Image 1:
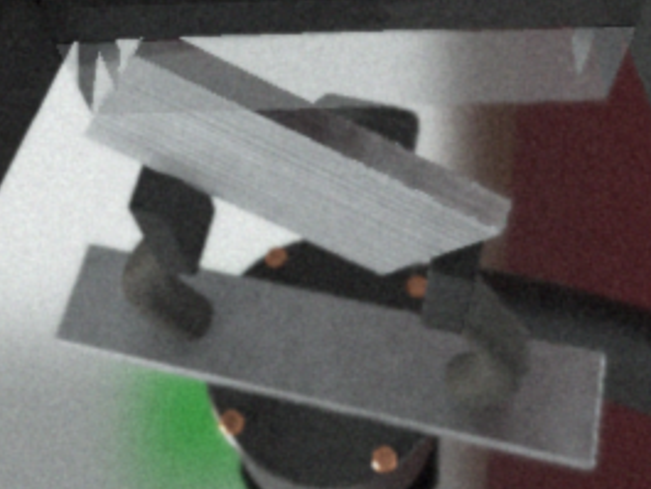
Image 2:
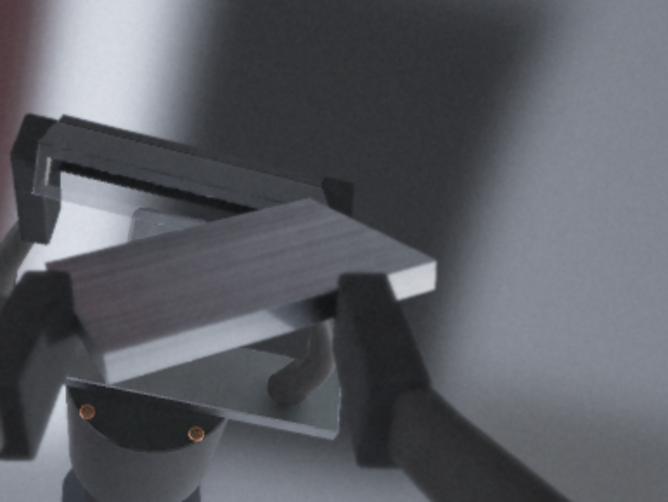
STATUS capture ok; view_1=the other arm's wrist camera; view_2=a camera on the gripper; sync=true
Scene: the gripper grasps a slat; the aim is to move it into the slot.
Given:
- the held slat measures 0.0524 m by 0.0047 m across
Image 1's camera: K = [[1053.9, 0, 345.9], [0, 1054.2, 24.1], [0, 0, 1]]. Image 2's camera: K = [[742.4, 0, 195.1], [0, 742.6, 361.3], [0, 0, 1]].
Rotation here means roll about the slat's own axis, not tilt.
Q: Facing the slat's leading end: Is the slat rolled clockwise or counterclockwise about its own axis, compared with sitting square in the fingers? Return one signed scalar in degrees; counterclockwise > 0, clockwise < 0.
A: -6

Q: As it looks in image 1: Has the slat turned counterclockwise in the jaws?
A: No

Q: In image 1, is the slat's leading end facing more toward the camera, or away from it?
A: Toward
